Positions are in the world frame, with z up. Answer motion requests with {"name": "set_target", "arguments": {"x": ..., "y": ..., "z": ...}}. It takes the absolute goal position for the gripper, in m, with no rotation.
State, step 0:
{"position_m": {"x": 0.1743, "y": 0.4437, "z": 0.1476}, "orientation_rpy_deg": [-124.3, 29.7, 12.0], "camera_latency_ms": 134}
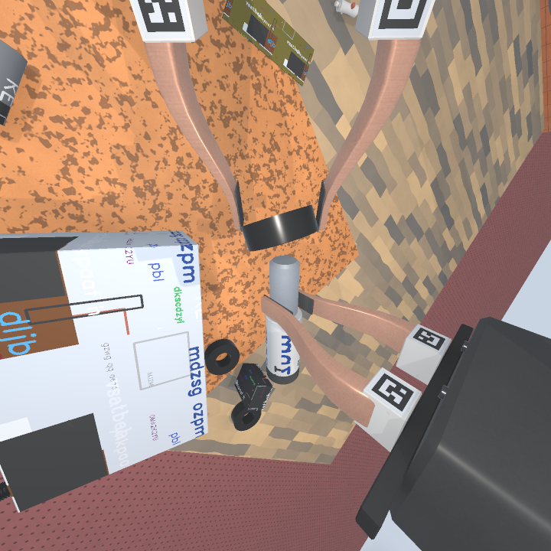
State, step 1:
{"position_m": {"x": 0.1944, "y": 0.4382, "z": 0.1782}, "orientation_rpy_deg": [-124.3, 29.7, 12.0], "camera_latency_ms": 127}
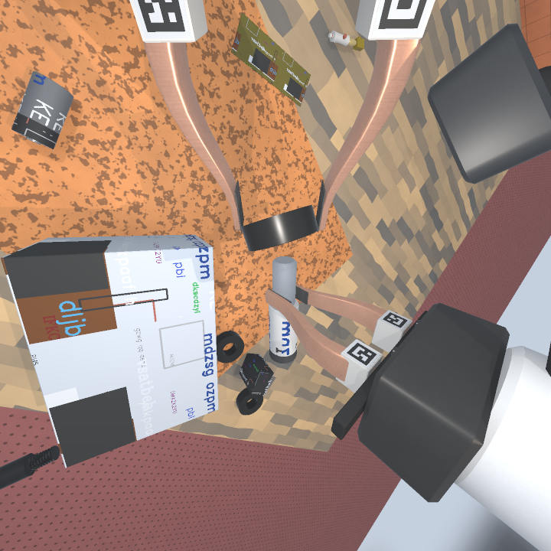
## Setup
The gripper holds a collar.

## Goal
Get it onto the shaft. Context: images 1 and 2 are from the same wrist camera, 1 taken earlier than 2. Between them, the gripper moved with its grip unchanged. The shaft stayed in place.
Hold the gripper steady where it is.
{"name": "set_target", "arguments": {"x": 0.1944, "y": 0.4382, "z": 0.1782}}
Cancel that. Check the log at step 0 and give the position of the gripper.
{"x": 0.1743, "y": 0.4437, "z": 0.1476}
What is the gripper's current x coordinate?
0.1944
